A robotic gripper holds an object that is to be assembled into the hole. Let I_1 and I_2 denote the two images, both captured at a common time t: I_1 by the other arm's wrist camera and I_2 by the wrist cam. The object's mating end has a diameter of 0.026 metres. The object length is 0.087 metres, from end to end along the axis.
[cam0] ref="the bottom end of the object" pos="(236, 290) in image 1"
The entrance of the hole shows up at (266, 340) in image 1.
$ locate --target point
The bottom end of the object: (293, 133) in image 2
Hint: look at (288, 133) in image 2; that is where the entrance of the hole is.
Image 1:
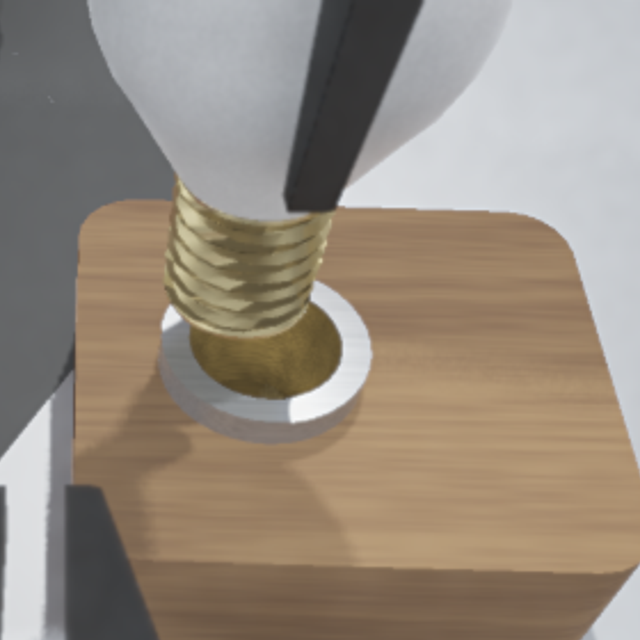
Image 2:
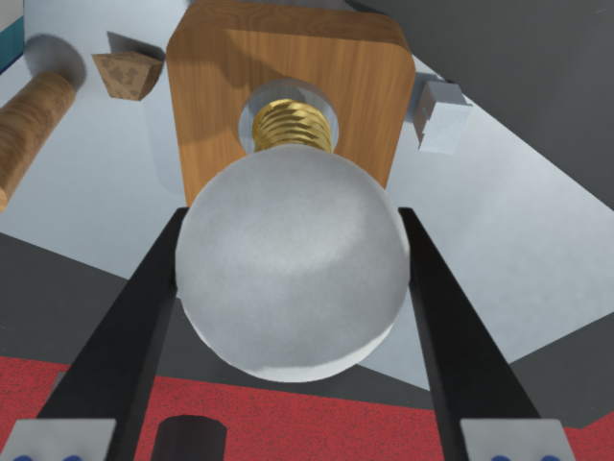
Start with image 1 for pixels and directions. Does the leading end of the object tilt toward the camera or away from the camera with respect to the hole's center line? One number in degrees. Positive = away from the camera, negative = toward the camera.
-1

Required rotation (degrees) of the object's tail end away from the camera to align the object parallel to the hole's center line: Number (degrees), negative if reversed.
-1

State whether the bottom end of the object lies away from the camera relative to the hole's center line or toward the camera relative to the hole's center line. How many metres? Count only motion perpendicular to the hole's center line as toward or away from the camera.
0.0001 m away

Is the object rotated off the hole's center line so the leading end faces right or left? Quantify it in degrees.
0°
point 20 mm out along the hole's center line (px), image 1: (285, 256)
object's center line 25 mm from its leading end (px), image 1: (258, 169)
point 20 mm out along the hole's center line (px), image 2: (286, 165)
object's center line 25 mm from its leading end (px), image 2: (293, 178)
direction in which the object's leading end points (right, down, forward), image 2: [-0.02, -0.70, 0.72]
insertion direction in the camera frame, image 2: [0.00, -0.70, 0.72]
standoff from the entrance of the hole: 0.0105 m
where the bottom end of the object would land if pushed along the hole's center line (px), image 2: (294, 117)
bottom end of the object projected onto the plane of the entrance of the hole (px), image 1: (228, 333)

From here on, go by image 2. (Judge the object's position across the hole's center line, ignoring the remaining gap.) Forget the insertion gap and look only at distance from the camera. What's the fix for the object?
Move it away from the camera.

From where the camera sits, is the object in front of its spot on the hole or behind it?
in front
